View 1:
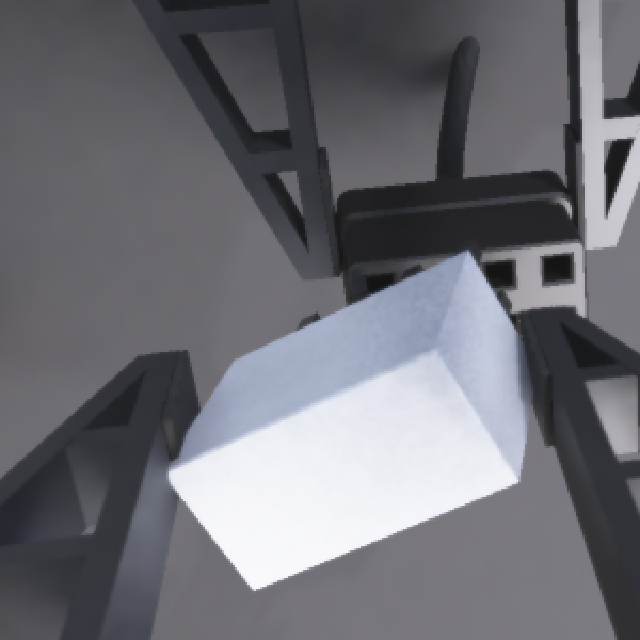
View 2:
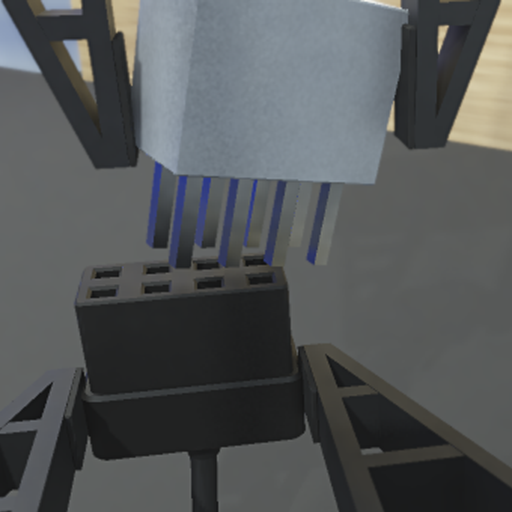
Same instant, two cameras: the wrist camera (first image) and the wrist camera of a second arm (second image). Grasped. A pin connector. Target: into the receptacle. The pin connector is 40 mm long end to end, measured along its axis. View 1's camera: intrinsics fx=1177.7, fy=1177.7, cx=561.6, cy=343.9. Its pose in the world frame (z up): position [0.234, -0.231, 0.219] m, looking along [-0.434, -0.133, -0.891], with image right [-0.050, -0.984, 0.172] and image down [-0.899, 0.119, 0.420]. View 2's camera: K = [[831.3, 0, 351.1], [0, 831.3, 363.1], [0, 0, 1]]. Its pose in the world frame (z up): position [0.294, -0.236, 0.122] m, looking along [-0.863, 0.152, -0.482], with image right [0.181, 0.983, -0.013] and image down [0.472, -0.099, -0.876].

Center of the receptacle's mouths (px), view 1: (472, 306)
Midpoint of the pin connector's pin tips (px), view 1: (406, 312)
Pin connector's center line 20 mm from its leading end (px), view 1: (376, 385)
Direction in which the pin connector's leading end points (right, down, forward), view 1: [0.06, -0.45, 0.89]
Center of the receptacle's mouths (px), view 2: (182, 275)
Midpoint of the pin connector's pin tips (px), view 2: (239, 254)
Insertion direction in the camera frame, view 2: [0.02, 0.88, 0.47]
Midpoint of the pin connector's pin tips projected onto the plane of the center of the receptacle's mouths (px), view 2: (240, 274)
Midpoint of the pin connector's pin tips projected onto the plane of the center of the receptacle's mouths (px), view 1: (404, 301)
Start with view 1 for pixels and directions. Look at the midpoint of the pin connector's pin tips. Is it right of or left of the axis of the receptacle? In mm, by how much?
Left, 8.8 mm
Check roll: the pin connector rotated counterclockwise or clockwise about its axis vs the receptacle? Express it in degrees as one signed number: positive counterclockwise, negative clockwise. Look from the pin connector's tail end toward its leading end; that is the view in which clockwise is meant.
25
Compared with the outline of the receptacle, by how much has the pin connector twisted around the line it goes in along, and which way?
Anticlockwise, 25°.
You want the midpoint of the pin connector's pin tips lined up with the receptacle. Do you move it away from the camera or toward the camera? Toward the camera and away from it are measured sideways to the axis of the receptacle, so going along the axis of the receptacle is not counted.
Away
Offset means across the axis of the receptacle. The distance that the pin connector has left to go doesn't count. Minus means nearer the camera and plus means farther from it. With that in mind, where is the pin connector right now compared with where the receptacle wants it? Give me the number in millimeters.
-2.7 mm
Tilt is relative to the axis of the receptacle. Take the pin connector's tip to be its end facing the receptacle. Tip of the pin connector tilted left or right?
Right
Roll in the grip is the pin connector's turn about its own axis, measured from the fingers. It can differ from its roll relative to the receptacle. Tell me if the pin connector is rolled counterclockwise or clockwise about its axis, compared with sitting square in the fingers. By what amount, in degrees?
Counterclockwise, 25°
